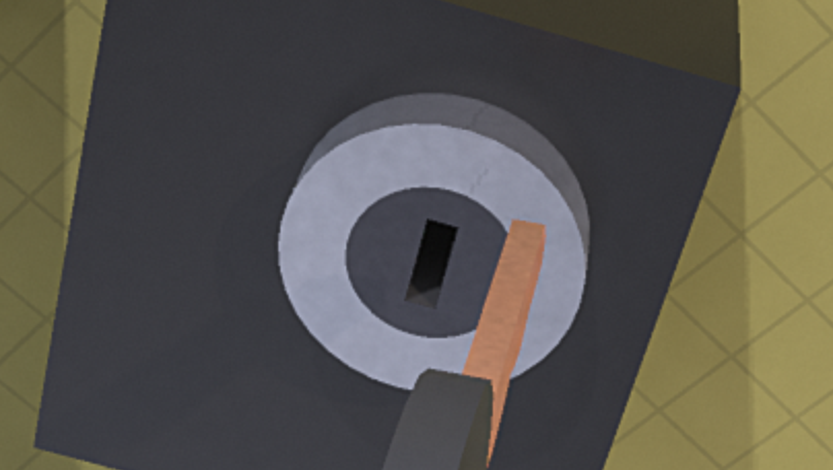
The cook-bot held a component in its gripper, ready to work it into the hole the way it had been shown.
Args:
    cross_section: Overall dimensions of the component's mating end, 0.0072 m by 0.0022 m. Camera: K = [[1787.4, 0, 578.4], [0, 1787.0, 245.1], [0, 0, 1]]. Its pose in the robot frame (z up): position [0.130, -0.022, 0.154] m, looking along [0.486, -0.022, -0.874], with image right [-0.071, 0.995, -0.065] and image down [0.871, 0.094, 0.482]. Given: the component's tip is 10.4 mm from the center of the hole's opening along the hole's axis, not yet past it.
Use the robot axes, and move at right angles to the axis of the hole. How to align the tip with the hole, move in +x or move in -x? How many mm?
+x, 8.1 mm
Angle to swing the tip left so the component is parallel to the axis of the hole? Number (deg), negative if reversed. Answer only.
3
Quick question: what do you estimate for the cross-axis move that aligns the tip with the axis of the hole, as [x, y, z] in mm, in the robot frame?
[8.1, -7.9, 0.0]
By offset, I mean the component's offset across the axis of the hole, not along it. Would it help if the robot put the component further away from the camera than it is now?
Yes
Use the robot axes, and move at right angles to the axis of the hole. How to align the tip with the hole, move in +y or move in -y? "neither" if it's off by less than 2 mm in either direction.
-y
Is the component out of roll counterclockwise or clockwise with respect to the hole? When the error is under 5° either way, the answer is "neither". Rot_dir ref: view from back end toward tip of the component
Counterclockwise
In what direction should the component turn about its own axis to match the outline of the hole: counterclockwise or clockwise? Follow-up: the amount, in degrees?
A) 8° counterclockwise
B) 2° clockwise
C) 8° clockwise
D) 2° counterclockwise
C
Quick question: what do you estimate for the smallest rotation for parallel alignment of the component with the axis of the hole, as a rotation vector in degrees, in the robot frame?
[-3, 1, 0]
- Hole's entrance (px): (431, 264)
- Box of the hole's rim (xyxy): [404, 218, 459, 308]
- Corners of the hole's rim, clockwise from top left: (427, 218), (459, 227), (435, 308), (404, 300)
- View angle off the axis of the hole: 31°
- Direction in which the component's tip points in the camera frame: [0.12, -0.47, 0.88]
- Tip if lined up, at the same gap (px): (411, 336)
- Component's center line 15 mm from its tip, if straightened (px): (506, 365)
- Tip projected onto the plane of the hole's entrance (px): (541, 179)
